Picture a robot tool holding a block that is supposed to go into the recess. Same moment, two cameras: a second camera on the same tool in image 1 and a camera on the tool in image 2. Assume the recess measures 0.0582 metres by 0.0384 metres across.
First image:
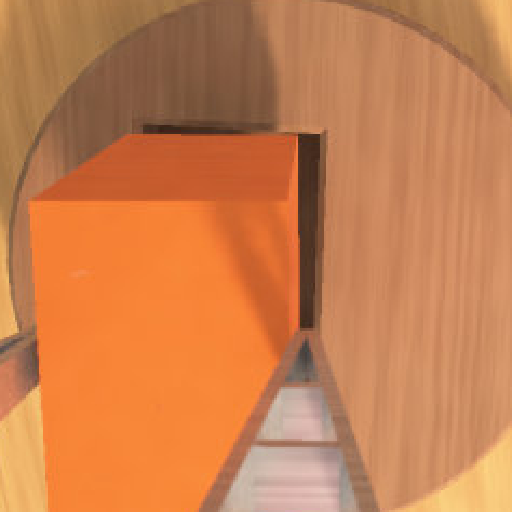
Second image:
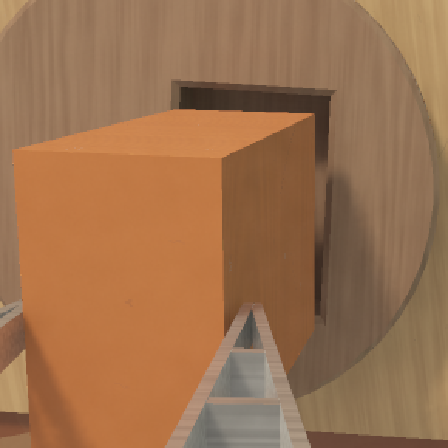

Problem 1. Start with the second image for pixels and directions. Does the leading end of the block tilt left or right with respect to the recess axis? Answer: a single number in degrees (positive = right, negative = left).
5
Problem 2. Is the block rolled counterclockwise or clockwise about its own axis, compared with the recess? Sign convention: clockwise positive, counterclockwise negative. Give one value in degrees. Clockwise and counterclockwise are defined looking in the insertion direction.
-2
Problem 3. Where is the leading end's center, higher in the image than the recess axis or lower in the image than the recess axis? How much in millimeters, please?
lower, 2.1 mm
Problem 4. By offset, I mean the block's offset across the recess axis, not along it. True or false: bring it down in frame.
False
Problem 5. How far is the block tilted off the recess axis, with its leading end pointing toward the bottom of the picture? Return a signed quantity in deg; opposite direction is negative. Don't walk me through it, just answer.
0
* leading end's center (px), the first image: (216, 262)
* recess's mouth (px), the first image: (228, 260)
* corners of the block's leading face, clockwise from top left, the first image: (127, 134), (297, 135), (300, 382), (137, 385)
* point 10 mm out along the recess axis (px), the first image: (220, 270)
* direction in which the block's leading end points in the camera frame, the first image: [-0.14, -0.21, 0.97]
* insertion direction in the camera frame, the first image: [-0.05, -0.21, 0.98]
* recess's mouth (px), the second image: (250, 205)
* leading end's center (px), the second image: (246, 221)
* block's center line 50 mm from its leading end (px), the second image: (181, 271)
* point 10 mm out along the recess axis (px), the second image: (244, 212)
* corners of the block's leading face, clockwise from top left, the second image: (175, 109), (315, 113), (314, 329), (181, 322)
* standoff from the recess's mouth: 10.7 mm
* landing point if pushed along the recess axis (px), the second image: (253, 213)
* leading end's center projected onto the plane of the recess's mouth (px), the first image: (225, 251)
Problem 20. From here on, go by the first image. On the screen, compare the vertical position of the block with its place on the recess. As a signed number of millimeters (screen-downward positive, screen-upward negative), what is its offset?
-2.1 mm
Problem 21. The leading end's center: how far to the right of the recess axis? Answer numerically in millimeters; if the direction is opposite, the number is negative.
-0.6
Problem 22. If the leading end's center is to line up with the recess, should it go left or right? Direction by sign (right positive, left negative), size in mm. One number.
0.6
